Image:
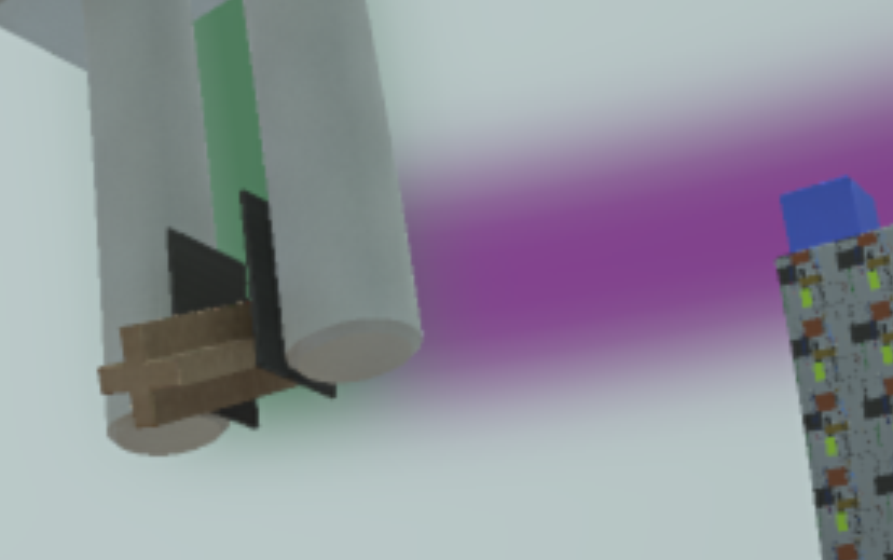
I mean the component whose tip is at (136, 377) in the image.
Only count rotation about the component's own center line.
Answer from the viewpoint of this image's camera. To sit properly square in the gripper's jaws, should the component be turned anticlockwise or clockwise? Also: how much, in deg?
anticlockwise, 13 degrees
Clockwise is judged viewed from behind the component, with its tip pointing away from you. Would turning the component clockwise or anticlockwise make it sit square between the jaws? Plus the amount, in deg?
clockwise, 13 degrees
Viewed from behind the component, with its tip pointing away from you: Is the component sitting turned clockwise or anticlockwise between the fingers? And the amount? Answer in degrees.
anticlockwise, 13 degrees
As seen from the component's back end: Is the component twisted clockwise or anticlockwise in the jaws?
anticlockwise
